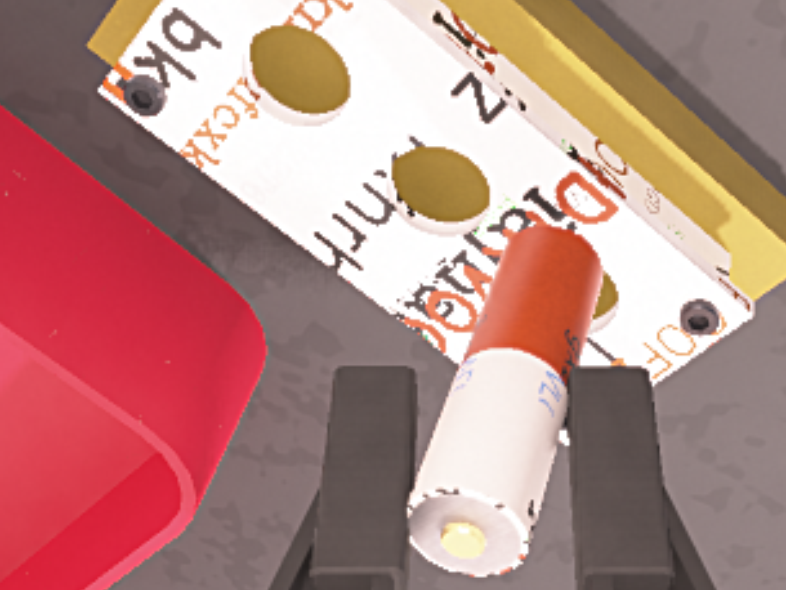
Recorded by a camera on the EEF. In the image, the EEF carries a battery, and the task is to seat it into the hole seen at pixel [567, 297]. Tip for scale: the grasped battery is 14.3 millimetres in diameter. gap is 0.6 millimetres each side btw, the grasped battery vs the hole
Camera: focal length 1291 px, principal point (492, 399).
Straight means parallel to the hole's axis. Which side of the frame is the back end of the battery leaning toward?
Left
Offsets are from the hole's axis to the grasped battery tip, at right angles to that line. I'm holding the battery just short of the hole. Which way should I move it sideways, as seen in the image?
Right.
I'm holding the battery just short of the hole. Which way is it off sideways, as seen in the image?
Left.
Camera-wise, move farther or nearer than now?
Farther
